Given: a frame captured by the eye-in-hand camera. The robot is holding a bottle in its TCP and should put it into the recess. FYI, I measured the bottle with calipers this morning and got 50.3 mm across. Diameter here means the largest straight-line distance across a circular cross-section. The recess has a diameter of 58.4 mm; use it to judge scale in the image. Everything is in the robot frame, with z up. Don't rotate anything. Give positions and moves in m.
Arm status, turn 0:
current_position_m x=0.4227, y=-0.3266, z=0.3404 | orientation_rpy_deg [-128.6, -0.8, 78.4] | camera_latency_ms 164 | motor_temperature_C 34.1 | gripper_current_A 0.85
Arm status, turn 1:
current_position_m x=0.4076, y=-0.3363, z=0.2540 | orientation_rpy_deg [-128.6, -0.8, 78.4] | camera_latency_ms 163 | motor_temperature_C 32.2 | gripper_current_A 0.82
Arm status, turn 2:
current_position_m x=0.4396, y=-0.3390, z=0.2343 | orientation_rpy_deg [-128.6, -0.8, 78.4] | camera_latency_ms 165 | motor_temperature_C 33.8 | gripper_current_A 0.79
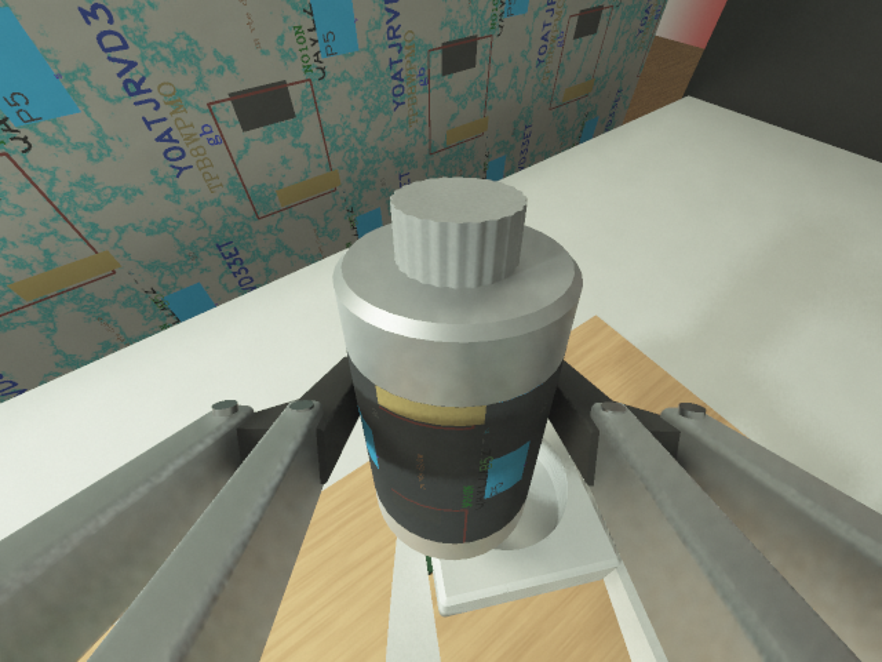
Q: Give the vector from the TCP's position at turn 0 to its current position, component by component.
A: x=0.0169, y=-0.0124, z=-0.1061
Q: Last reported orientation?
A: [-128.6, -0.8, 78.4]
